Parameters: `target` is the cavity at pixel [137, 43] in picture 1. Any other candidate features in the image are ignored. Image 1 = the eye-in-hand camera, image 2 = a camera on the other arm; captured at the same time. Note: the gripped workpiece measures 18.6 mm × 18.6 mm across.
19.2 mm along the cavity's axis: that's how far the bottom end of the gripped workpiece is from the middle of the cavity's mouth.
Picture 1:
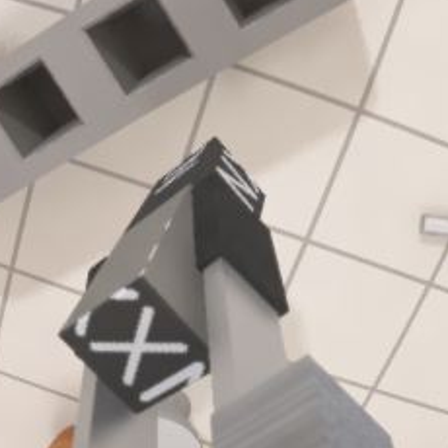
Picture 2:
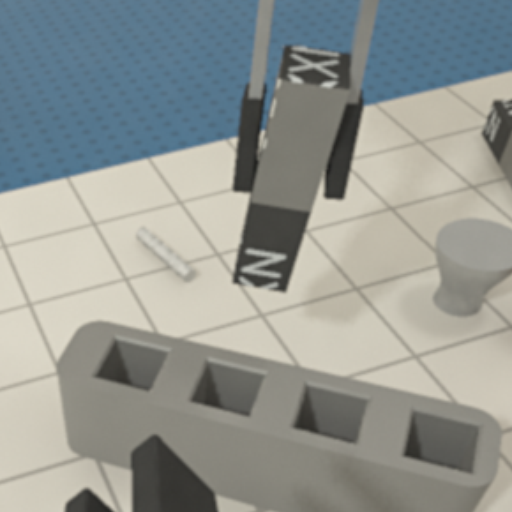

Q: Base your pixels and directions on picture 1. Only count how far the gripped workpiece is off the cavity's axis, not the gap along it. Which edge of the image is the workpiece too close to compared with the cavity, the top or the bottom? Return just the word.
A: bottom
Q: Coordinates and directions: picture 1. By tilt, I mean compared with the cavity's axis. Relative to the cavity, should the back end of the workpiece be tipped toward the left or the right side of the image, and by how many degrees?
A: Toward the right side, 5 degrees
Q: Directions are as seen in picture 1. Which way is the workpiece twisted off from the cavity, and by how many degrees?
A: Counterclockwise, 10°
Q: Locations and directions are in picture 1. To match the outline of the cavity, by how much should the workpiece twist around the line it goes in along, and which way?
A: Clockwise, 10°.
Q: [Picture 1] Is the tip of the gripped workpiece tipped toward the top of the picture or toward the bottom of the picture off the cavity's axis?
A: up
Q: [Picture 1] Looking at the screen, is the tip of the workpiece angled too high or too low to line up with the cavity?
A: Too high
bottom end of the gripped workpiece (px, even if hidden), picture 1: [211, 187]
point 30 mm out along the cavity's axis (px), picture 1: [114, 60]
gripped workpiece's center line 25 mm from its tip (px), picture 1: [192, 230]
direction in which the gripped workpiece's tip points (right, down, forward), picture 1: [0.24, -0.42, 0.88]
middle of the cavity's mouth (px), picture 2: [228, 386]
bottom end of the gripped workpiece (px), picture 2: [261, 271]
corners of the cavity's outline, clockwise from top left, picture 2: [208, 359], [265, 372], [249, 415], [190, 399]
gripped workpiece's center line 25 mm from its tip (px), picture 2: [277, 209]
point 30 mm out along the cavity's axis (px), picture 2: [236, 317]
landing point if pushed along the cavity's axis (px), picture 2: [254, 314]
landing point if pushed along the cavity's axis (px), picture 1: [216, 164]
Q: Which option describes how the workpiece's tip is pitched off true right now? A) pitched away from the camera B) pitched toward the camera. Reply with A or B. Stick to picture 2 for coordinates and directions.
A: A
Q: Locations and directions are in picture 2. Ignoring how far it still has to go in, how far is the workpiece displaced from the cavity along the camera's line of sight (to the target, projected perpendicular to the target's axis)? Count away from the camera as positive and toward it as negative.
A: +37 mm
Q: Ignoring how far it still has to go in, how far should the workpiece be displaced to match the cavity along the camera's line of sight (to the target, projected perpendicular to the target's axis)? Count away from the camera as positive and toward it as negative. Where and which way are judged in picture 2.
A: -37 mm
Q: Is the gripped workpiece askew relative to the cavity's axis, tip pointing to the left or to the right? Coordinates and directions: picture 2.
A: left
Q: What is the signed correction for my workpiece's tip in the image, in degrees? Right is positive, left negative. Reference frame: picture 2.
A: 6°
